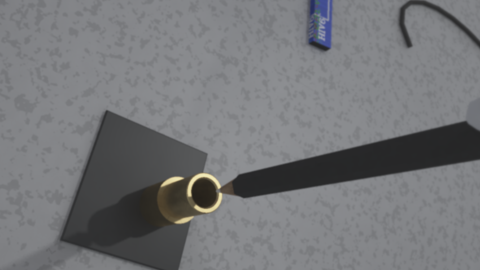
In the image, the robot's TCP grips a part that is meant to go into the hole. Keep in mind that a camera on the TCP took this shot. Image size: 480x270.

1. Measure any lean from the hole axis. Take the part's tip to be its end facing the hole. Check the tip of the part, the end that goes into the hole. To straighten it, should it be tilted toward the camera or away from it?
Away from it

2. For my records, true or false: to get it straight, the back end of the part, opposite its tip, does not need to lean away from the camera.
True

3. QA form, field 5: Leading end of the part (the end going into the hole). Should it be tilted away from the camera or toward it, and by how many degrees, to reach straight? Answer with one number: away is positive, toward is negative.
3°

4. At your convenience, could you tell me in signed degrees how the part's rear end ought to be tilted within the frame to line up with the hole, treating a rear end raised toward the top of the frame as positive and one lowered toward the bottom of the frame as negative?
+2°

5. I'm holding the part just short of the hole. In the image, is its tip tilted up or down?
Up

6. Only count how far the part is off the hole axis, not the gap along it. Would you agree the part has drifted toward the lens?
No
